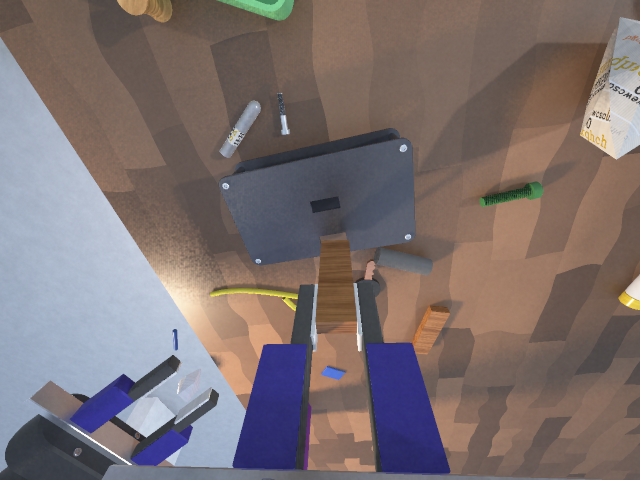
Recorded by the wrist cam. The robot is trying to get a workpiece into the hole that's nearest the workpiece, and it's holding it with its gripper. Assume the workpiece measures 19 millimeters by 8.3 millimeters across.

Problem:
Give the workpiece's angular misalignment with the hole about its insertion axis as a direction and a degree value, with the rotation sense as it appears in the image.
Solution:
clockwise 8 deg
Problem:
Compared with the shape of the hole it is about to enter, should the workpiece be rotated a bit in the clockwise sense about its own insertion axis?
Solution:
No
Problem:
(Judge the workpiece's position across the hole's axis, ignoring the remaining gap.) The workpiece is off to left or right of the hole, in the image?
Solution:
Right
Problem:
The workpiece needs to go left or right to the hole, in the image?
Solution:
Left
